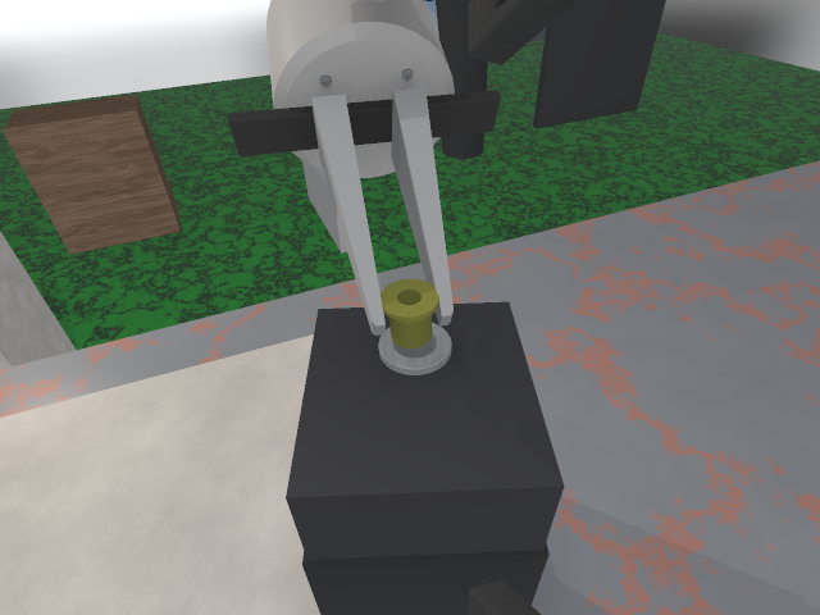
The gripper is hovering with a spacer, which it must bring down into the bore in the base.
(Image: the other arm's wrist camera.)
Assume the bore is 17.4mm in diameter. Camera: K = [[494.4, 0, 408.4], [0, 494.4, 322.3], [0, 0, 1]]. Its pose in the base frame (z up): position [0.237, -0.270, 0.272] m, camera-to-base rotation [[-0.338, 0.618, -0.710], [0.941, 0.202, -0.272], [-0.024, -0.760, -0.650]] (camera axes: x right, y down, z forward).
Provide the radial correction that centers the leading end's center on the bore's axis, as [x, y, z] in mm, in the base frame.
[-4.4, -0.2, 0.0]
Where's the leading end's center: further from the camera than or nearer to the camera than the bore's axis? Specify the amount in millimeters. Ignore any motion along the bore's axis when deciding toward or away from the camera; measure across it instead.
4.2 mm nearer
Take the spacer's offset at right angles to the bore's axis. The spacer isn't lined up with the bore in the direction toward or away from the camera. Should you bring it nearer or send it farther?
Farther
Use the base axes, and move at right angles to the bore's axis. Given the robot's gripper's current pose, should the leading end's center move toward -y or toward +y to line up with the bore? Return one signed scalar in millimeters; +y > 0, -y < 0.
-0.2
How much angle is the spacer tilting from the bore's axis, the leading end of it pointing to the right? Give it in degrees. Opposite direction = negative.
1
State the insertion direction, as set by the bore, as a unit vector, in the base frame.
[0.00, 0.00, -1.00]
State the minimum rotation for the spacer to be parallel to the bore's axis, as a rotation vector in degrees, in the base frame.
[0, -2, 0]
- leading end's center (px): (411, 334)
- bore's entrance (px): (415, 342)
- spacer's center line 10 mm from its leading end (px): (410, 314)
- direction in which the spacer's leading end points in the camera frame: [0.04, 0.74, 0.67]
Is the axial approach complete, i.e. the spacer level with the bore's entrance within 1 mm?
no
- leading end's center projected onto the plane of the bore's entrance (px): (411, 350)
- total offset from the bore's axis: 4.4 mm
